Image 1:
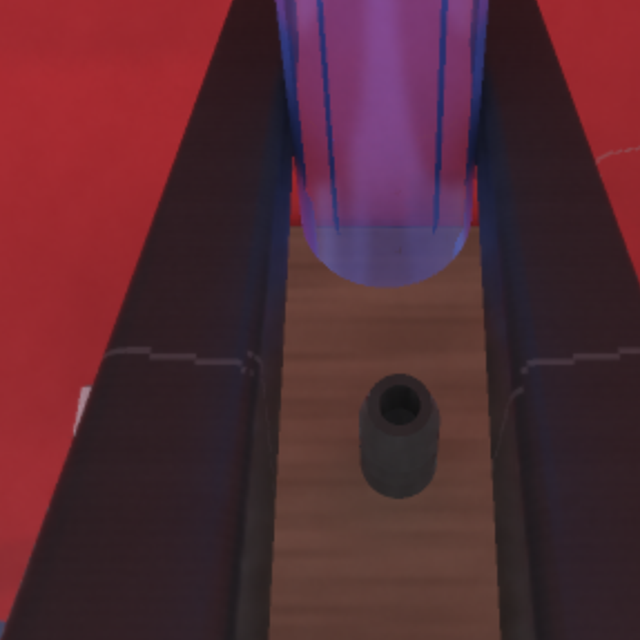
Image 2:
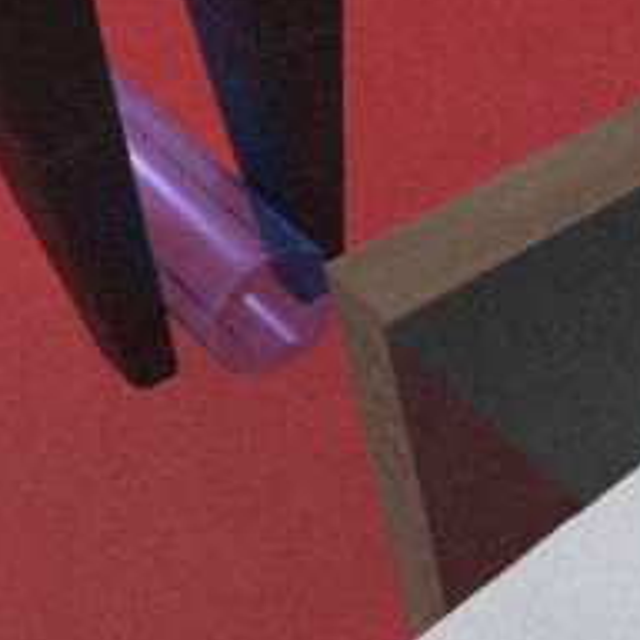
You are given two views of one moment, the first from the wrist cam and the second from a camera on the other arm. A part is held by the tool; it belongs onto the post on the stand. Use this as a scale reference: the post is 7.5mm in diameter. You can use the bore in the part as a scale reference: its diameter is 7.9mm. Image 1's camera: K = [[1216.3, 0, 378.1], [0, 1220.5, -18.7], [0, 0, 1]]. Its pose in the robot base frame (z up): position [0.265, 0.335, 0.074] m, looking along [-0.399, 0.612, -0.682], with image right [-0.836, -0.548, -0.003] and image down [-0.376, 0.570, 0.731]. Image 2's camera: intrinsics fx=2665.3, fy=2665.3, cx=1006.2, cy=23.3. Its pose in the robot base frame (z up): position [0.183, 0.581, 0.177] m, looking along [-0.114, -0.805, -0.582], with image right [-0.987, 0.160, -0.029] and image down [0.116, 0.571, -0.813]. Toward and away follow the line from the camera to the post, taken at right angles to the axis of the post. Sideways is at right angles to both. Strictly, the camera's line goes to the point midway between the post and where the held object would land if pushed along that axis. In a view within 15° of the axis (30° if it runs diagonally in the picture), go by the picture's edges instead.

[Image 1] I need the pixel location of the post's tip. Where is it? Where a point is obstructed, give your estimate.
(399, 404)
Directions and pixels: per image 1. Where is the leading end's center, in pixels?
(386, 212)
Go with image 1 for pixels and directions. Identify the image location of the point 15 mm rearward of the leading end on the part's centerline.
(384, 88)
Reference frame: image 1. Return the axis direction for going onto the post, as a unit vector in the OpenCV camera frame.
[0.00, 0.68, 0.73]
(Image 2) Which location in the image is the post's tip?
(461, 448)
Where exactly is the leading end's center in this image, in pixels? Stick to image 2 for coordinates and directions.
(276, 313)
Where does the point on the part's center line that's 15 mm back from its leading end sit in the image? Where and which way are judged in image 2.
(189, 232)
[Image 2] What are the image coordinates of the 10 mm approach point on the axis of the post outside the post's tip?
(393, 385)
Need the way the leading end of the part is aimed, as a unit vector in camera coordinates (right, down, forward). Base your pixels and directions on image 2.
[0.69, 0.42, -0.60]
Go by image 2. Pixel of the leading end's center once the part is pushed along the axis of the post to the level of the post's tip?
(452, 477)
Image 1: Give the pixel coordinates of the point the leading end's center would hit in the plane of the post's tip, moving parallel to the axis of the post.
(386, 378)
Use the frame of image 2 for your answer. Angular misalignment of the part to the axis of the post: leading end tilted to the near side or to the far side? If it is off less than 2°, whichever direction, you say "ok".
ok
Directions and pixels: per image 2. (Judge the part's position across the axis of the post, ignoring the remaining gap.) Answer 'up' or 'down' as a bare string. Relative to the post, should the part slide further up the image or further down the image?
up
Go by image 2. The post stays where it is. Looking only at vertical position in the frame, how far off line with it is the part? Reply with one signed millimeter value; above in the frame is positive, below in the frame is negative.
-2.1 mm
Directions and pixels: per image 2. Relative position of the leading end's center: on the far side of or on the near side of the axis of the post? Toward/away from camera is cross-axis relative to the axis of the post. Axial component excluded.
far side
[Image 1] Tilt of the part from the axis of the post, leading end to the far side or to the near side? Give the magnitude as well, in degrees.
1° to the far side
